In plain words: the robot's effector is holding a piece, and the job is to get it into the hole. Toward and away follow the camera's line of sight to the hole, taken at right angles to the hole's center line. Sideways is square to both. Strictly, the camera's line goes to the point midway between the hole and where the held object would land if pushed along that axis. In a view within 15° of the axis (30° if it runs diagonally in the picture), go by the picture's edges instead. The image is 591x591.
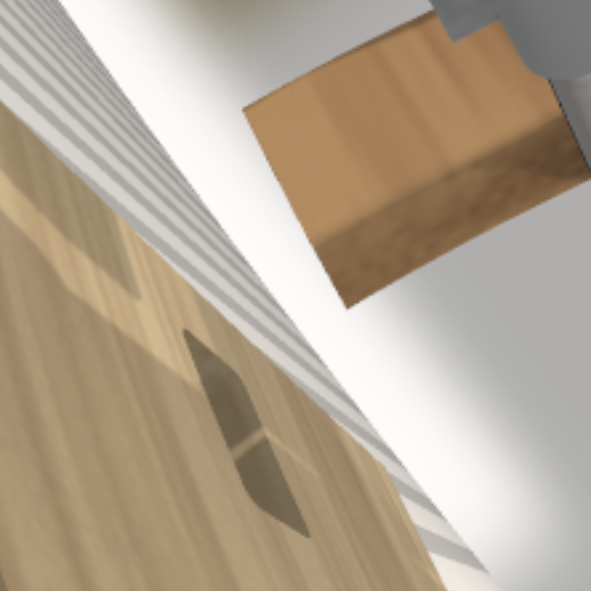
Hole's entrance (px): [245, 433]
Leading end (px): [292, 208]
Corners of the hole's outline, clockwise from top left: [178, 321], [241, 376], [314, 542], [250, 502]
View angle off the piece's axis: 90°
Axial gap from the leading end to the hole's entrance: 10.0 mm
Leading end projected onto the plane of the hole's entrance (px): [171, 288]
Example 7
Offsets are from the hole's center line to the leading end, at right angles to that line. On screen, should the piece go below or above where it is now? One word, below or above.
below
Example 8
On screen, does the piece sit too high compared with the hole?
Yes
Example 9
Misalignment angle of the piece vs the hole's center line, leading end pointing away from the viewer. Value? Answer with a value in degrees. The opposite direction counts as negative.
-6
